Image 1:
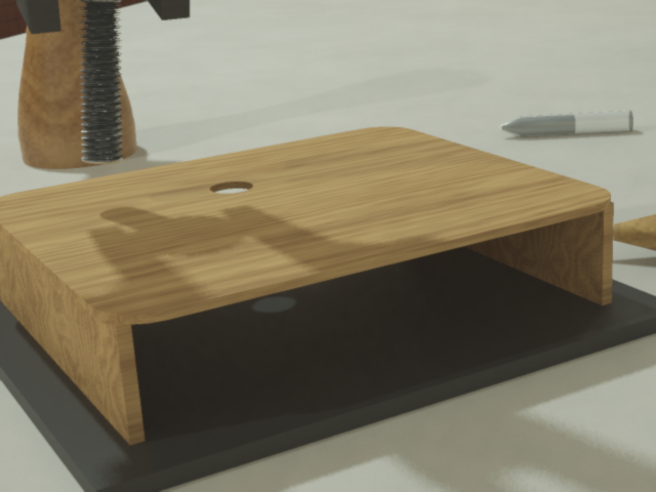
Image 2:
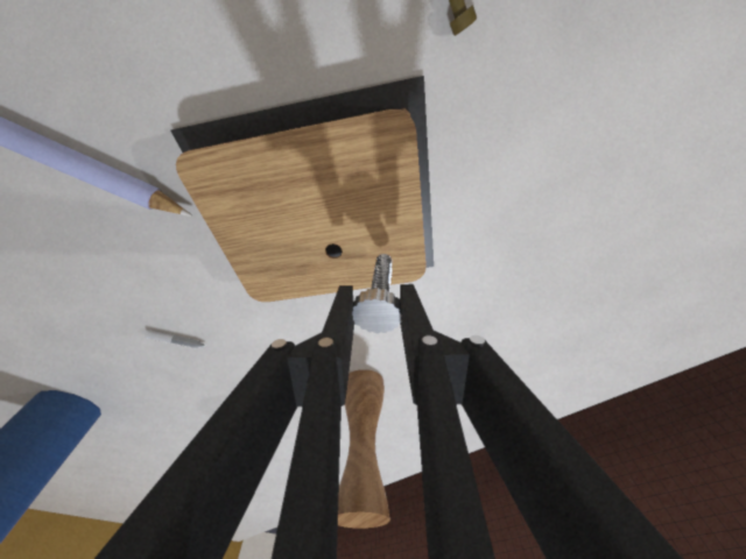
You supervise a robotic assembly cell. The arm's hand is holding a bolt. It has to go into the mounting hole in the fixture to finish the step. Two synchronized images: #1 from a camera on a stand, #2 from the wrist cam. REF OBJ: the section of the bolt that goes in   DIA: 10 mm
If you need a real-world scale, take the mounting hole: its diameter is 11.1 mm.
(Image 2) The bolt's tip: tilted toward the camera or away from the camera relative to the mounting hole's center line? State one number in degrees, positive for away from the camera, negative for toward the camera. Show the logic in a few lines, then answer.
If it were straight, the bolt would be seen about 33° from end-on
It's seen about 36° from end-on
Its back end leans 36 - 33 = 3° away from the camera, so its tip points toward the camera
So: -3
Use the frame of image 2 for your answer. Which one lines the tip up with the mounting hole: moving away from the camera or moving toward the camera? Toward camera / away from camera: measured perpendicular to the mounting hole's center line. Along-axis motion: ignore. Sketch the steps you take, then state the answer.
Image 2: tip at (384, 260), mounting hole at (333, 251)
Image 1: tip at (102, 160), mounting hole at (231, 187)
Let g be the gap along the axis, d the offset away from image 2's camera, and s the offset to the right in image 2
s ≈ 31.2 mm
In image 2 it looks -1.5 mm out along the axis: 0.53 g + 0.84 d - 0.14 s = -1.5
In image 1 it looks 8.8 mm out along the axis: 0.96 g + 0.26 d - 0.04 s = 8.8
Solving: g = 11.5 mm, d = -3.8 mm
So: away
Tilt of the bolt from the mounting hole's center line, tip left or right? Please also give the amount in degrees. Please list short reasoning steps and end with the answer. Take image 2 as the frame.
Tip at (384, 260)
30 mm back along its center line: (379, 294)
If it were straight, that would be at (386, 292)
The difference has a component of 6.4 px left
At about 1.95 px/mm, that's 6.4 / 1.95 = 3.3 mm
Its back end leans asin(3.3 / 30) = 6° that way, so its tip points right
So: 6° right
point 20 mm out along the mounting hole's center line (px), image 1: (224, 109)
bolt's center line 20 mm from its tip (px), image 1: (101, 77)
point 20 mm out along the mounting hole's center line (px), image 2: (329, 269)
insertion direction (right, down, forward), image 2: [0.00, -0.60, 0.80]
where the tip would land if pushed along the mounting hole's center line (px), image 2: (383, 250)
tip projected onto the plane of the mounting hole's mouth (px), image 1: (107, 206)
